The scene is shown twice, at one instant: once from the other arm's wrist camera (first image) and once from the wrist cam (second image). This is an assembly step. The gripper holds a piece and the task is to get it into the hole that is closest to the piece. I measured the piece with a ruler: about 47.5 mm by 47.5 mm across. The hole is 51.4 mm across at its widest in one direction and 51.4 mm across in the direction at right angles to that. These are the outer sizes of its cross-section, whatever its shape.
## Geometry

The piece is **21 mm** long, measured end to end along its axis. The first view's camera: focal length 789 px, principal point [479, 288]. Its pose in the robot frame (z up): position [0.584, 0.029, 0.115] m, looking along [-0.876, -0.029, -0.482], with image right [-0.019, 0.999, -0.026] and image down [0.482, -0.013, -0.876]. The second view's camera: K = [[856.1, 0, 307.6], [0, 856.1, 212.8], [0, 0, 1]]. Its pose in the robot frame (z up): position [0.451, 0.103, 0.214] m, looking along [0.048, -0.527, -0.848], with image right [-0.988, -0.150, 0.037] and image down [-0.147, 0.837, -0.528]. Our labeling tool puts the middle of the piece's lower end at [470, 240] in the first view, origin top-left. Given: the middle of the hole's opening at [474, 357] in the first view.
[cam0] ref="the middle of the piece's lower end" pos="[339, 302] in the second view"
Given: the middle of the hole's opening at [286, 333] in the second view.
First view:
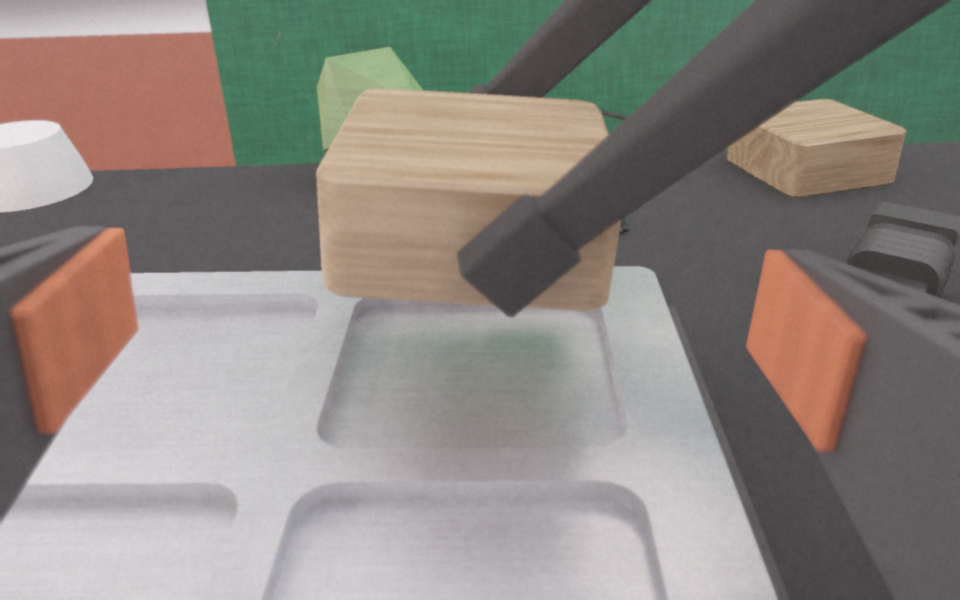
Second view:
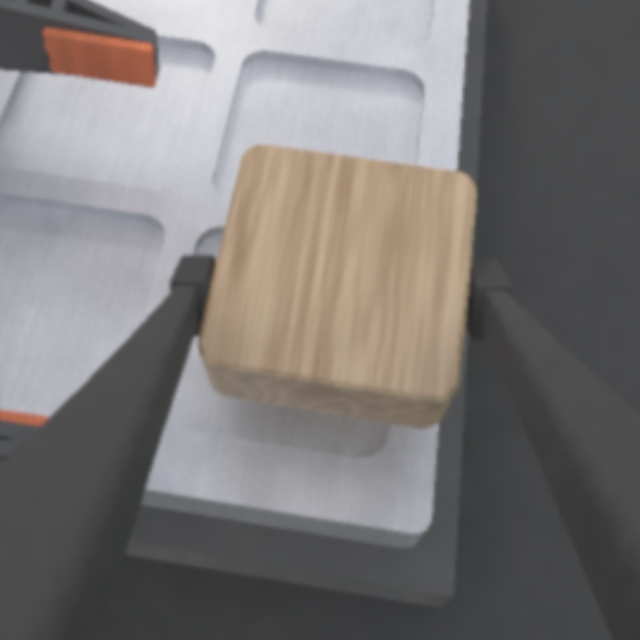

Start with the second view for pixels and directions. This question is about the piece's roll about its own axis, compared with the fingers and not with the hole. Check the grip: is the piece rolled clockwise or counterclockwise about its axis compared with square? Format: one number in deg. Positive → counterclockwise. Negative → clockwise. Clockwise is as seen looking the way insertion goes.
-8

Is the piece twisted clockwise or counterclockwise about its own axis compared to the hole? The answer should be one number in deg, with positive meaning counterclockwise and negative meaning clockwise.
-1

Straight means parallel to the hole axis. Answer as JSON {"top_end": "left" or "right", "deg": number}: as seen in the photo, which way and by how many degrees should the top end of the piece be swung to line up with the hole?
{"top_end": "right", "deg": 2}

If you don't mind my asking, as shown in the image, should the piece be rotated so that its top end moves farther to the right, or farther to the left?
Its top end should move 2° farther to the right.

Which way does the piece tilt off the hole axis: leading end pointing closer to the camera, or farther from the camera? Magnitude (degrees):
farther, 4 deg
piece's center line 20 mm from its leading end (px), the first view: [475, 138]
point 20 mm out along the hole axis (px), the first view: [470, 262]
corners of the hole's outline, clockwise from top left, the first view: [358, 292], [597, 289], [633, 447], [308, 449]
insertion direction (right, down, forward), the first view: [0.03, 0.88, 0.48]
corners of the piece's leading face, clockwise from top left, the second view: [253, 193], [457, 223], [438, 428], [209, 390]
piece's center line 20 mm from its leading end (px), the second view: [343, 263]
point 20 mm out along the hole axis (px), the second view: [288, 294]
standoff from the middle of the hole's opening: 19.0 mm
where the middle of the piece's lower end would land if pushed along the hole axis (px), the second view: [333, 339]
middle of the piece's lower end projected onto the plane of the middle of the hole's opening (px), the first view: [473, 326]
